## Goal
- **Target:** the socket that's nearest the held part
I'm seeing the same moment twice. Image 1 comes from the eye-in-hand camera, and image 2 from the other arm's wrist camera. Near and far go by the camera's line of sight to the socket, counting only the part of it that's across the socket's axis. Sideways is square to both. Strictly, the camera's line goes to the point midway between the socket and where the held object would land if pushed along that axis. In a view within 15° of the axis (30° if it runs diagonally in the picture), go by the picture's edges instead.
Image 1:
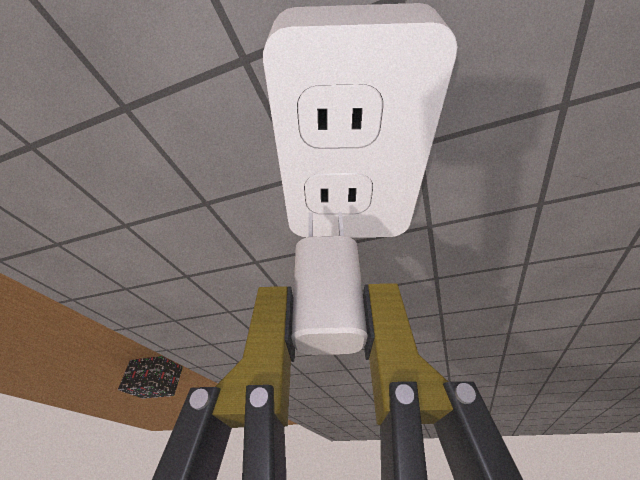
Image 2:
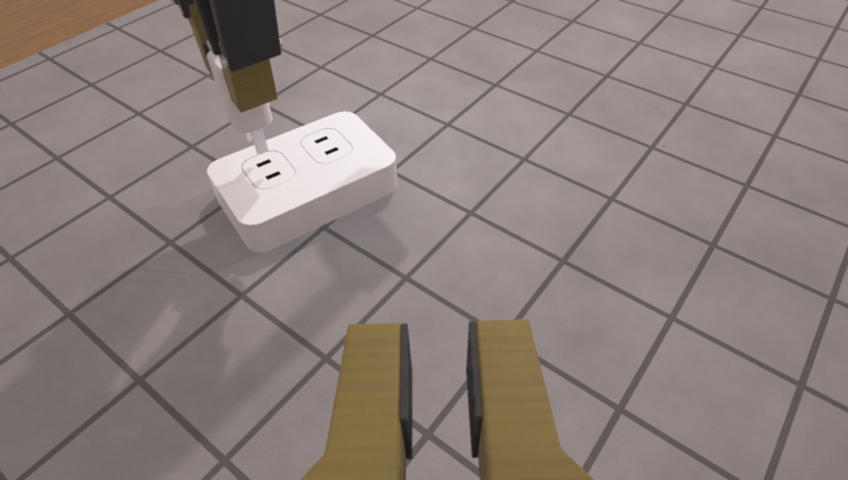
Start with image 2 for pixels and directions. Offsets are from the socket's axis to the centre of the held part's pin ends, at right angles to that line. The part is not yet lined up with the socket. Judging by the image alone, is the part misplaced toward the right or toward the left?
Toward the left

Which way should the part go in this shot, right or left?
It should go right.

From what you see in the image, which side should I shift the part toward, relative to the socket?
The right

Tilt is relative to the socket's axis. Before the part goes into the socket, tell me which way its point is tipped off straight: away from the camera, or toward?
Away

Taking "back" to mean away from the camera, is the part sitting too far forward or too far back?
too far back

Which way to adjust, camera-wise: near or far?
Near.
